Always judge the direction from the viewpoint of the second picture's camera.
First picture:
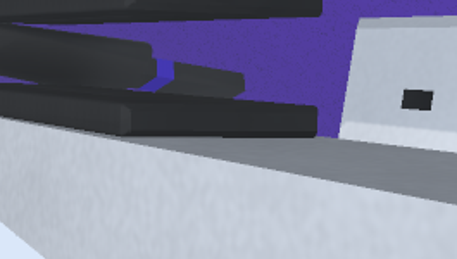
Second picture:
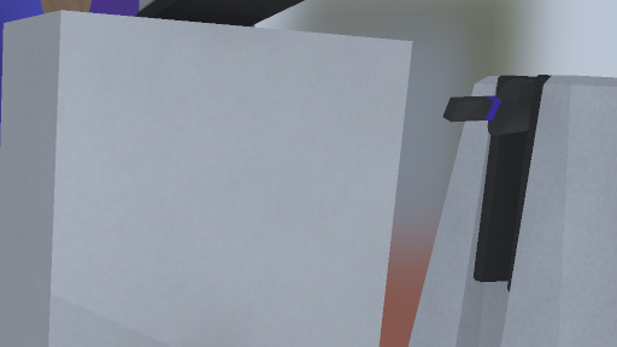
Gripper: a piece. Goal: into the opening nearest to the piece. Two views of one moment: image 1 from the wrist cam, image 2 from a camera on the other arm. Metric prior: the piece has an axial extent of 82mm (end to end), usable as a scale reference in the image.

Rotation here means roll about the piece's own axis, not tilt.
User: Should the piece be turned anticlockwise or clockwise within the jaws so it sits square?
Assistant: Anticlockwise
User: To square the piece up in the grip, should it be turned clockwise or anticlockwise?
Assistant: Anticlockwise
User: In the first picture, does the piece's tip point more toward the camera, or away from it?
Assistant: Away
